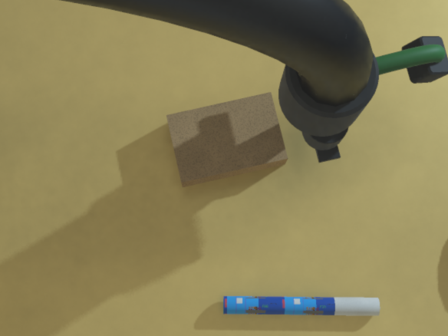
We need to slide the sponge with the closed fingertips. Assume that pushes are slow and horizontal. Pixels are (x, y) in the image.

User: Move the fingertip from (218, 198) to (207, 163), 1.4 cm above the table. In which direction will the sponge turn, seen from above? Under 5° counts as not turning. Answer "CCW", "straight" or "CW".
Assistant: CW
